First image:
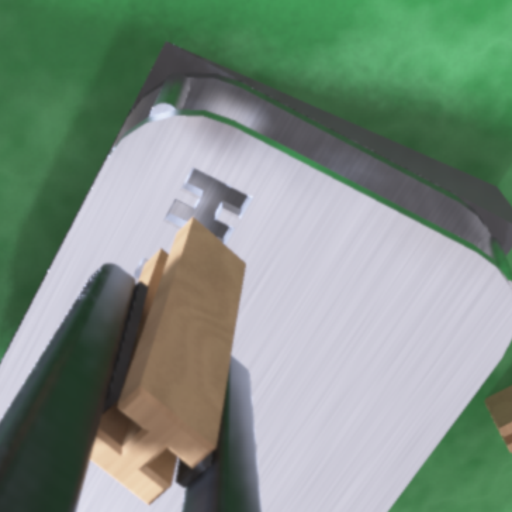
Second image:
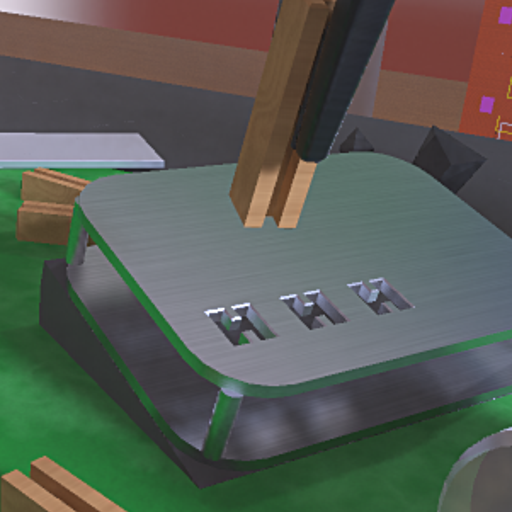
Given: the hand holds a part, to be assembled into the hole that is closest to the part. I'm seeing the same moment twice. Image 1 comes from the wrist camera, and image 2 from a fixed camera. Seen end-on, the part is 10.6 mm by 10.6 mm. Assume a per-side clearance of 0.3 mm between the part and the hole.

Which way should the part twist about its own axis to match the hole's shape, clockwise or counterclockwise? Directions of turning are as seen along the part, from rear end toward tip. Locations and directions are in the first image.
Counterclockwise
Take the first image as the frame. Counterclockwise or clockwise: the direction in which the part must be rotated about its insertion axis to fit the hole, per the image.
counterclockwise
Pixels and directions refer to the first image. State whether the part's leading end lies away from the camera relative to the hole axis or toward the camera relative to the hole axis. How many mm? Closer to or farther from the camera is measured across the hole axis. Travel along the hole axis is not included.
5.7 mm toward
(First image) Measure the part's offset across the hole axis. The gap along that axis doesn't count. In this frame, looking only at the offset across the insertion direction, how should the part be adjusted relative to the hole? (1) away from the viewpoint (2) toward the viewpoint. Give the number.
1
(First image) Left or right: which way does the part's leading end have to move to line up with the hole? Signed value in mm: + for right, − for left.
0.0
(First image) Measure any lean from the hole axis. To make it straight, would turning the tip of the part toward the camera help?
Yes
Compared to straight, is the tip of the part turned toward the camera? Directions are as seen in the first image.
No
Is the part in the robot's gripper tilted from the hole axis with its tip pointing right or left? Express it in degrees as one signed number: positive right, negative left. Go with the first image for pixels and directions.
1
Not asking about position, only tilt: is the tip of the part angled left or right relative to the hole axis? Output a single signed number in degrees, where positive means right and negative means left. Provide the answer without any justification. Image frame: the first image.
1
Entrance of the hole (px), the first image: [207, 209]
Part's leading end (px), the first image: [196, 261]
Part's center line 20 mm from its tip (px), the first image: [177, 330]
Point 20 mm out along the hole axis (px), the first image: [195, 262]
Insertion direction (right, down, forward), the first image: [0.01, -0.37, 0.93]
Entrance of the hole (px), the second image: [242, 324]
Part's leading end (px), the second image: [260, 213]
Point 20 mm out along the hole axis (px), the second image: [266, 248]
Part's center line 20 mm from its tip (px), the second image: [288, 123]
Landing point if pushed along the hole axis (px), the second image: [224, 332]
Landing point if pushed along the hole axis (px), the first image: [214, 180]
